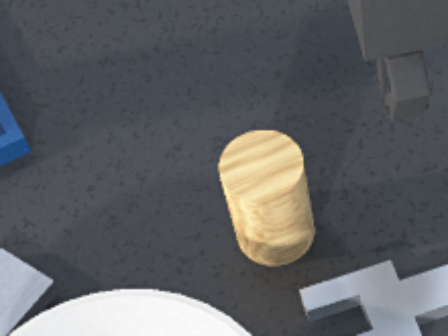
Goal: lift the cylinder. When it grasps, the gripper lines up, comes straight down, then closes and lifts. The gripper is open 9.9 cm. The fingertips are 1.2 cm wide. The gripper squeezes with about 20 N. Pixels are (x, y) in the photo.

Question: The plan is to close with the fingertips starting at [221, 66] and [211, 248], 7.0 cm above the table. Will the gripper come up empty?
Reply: Yes
